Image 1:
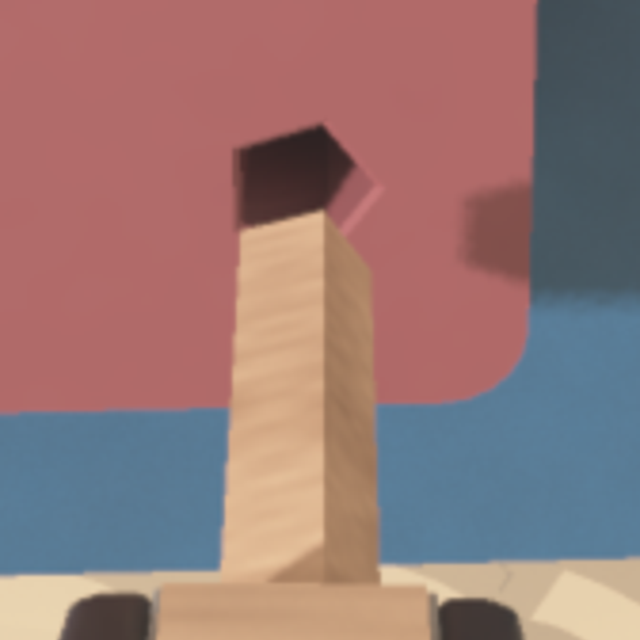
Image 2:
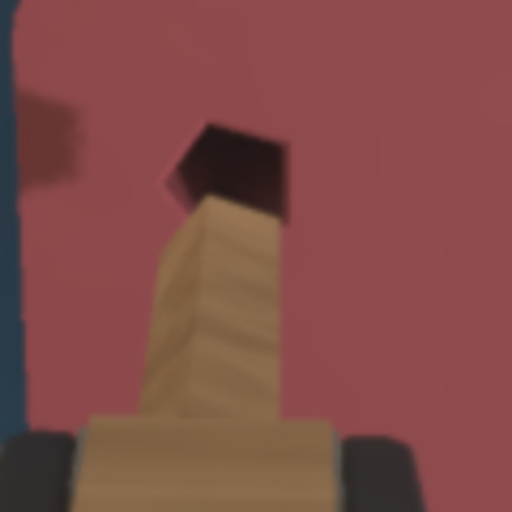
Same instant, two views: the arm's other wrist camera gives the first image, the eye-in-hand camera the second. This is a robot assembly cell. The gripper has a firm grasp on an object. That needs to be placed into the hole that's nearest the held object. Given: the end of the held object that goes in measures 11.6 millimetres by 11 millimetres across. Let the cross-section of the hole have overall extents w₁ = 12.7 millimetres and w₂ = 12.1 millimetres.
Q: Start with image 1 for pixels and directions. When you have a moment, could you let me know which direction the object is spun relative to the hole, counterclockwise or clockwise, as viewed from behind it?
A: Clockwise
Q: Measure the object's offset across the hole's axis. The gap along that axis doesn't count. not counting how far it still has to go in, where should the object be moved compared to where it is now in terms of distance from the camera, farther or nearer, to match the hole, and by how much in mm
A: farther, 1.2 mm
